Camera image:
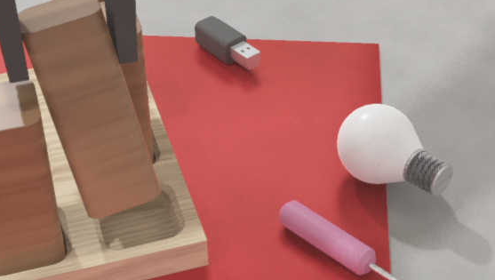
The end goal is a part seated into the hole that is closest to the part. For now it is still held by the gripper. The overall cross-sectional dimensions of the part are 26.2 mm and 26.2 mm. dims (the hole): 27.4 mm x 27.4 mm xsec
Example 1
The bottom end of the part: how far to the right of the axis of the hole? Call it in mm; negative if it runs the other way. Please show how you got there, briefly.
Leading end at (121,191), hole at (137,214)
Gap along the axis ≈ 14.7 mm
Pushed straight in, it lands at (124,222)
Its miss has a component of 13.1 px left
Scale that way ≈ 2.8 px/mm
Offset = 13.1 / 2.8 = 4.7 mm
So: -4.7
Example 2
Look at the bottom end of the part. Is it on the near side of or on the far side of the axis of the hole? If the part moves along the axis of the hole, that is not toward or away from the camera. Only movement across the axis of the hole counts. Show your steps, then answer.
Leading end at (121,191), hole at (137,214)
Gap along the axis ≈ 14.7 mm
Pushed straight in, it lands at (124,222)
Its miss has a component of 6.1 px to the near side
Scale that way ≈ 1.89 px/mm
Offset = 6.1 / 1.89 = 3.2 mm
So: near side
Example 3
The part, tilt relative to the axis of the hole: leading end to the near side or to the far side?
near side
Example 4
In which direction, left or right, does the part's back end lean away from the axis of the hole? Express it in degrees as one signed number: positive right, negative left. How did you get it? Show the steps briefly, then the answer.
Leading end at (121,191)
50 mm back along its center line: (77,66)
If it were straight, that would be at (107,76)
The difference has a component of 28.7 px left
At about 3.14 px/mm, that's 28.7 / 3.14 = 9.1 mm
Its back end leans asin(9.1 / 50) = 10° that way, so its leading end points right
So: -10
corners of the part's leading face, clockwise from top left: (80,187), (150,163), (163,196), (89,222)
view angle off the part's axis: 61 degrees
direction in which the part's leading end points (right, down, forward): [0.20, 0.87, 0.45]
